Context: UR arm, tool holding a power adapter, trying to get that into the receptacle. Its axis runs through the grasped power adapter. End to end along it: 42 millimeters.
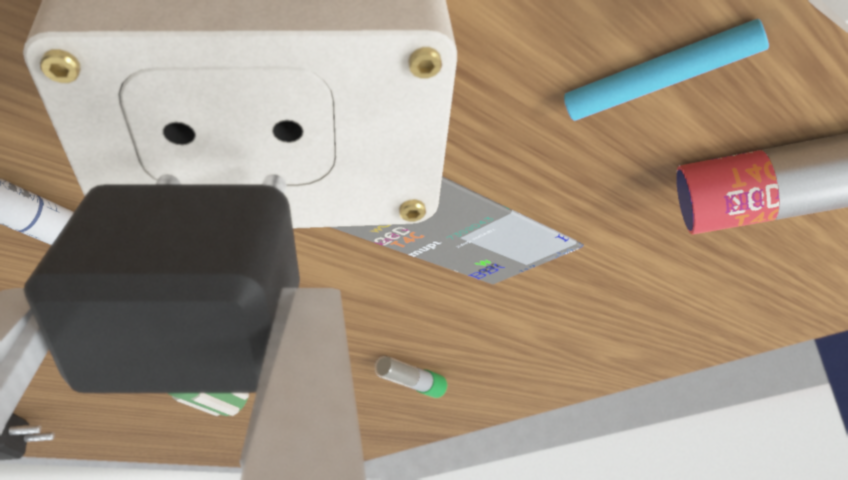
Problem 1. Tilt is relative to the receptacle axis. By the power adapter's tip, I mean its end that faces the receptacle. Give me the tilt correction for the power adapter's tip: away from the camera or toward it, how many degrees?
Toward the camera, 12.3°

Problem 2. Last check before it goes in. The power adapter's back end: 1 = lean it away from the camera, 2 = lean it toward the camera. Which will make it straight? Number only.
1

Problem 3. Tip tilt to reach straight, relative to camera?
12.3° toward the camera.

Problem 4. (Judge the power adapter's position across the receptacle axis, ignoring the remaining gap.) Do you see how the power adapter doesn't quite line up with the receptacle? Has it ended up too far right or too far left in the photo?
It's ended up too far left.

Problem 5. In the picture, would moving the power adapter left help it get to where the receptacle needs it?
No

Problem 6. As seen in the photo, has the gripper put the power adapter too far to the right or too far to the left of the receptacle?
It has put it too far to the left.

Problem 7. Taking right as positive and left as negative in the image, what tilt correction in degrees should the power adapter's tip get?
-9.5°

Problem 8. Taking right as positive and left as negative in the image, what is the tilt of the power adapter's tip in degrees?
9.5°

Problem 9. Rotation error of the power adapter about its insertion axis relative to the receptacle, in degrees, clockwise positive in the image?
-3.2

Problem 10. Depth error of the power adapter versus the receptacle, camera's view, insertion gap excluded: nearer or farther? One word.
farther
